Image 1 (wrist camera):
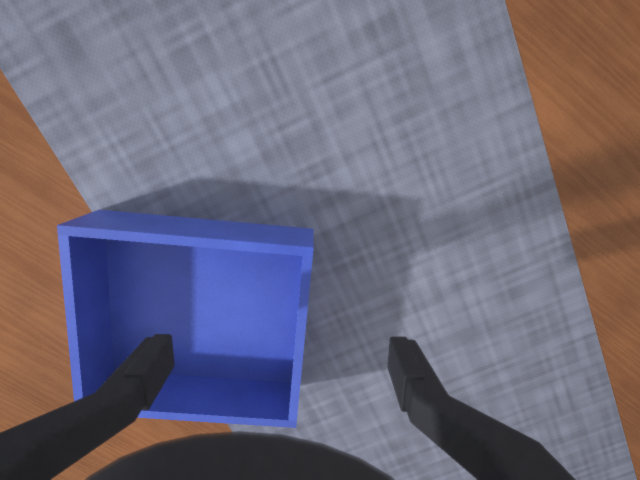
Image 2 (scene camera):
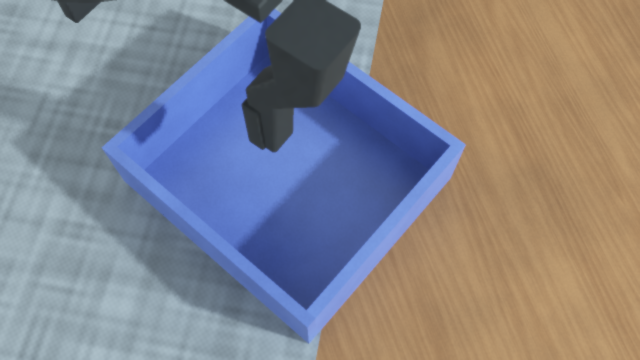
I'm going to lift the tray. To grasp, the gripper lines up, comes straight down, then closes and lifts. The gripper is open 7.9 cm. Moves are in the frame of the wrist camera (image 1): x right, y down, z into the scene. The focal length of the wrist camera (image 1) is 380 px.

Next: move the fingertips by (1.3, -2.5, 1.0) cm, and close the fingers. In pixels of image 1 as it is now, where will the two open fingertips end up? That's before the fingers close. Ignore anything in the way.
(216, 279) and (416, 282)

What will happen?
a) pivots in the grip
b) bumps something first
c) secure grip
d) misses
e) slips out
d

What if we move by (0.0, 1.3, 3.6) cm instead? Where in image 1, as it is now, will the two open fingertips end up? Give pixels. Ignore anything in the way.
(204, 356) and (374, 357)

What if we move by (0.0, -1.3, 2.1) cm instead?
(193, 304) and (379, 306)

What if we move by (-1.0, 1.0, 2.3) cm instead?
(170, 357) and (354, 359)

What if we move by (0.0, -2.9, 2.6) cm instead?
(197, 265) and (377, 268)
